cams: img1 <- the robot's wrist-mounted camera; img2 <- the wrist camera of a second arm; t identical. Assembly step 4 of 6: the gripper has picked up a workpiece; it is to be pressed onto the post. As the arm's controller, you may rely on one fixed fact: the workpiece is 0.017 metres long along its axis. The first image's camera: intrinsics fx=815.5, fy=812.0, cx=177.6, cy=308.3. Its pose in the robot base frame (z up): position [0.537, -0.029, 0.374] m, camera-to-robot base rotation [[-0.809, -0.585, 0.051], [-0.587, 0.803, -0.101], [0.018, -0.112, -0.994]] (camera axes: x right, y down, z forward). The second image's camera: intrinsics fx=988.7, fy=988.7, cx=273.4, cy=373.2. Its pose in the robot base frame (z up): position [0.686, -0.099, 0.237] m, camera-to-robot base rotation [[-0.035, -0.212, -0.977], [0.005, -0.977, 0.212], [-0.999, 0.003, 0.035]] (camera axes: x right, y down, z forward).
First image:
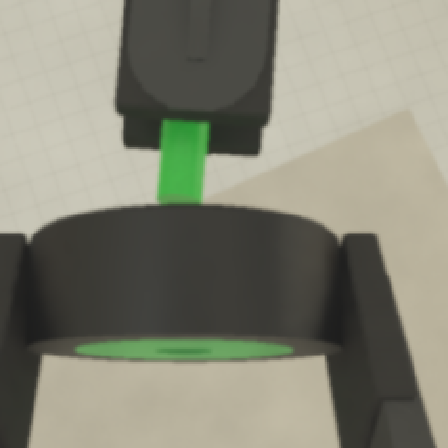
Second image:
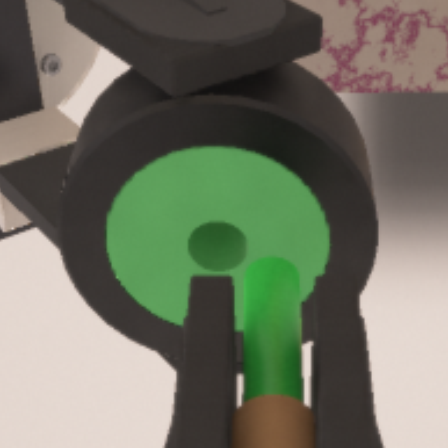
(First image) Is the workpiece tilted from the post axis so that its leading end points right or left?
Left
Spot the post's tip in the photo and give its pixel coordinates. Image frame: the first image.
(179, 201)
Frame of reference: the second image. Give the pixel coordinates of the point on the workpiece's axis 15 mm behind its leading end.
(221, 192)
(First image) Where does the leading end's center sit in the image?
(184, 242)
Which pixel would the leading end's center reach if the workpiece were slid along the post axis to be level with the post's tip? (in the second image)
(215, 286)
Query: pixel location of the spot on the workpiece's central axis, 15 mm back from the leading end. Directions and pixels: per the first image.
(183, 338)
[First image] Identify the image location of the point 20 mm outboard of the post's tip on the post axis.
(169, 320)
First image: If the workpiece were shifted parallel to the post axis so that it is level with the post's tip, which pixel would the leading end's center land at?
(188, 188)
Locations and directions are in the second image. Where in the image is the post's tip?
(271, 278)
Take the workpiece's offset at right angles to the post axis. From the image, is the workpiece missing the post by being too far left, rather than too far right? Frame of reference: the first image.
No
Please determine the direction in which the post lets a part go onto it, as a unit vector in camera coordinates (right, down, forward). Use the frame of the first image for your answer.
[0.08, -0.99, 0.14]
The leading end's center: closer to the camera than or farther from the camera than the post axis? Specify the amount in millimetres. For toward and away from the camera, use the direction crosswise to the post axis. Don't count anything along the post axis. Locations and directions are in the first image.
Closer, 7.9 mm
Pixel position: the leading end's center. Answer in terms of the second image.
(217, 246)
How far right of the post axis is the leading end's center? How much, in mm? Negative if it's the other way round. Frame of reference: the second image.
-7.8
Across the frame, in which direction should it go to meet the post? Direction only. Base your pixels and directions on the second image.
right
